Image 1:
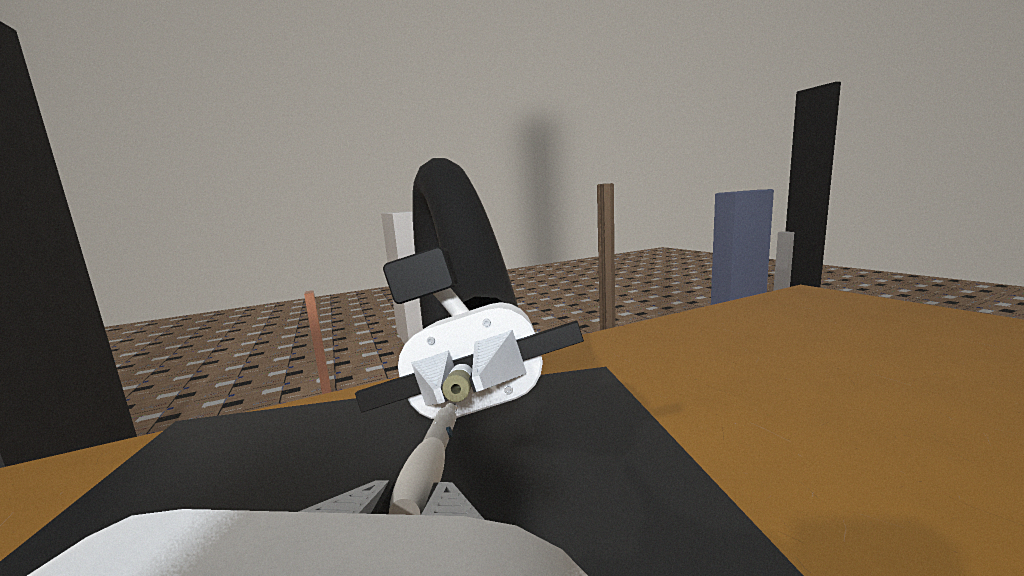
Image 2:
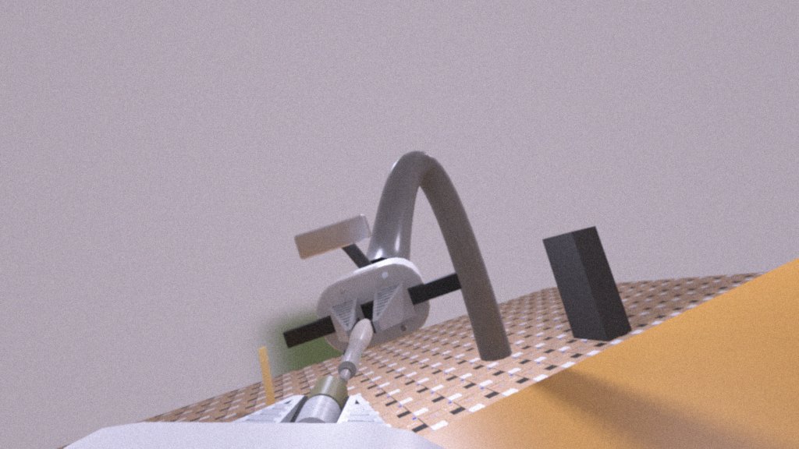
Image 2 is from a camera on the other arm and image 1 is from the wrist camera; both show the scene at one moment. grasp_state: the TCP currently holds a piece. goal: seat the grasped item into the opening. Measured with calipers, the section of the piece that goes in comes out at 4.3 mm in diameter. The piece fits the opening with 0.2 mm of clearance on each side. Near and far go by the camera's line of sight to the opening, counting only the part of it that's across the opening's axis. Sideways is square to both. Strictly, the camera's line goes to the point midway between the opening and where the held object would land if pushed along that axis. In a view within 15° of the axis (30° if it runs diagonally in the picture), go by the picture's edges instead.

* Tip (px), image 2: (342, 382)
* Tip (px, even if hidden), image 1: (450, 407)
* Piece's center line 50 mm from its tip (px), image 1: (424, 468)
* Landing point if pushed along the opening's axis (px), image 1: (455, 397)

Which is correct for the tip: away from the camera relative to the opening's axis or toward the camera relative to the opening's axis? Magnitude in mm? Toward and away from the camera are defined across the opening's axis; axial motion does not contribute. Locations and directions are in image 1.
Away, 3.5 mm

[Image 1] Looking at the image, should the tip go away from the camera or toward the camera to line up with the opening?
Toward
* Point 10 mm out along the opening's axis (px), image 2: (336, 378)
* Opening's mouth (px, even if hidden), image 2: (330, 392)
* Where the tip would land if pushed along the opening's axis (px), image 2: (334, 402)

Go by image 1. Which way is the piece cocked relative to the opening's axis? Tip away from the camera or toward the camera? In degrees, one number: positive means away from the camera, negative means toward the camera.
-1
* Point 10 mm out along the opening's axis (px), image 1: (452, 395)
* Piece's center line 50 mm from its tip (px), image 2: (360, 337)
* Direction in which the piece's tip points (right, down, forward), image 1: [0.01, -0.07, 1.00]
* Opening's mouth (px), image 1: (455, 389)

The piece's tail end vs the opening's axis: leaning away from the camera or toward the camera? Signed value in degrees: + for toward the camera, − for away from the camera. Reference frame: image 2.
-1

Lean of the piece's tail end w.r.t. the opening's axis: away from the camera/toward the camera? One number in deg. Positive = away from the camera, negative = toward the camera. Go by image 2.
1
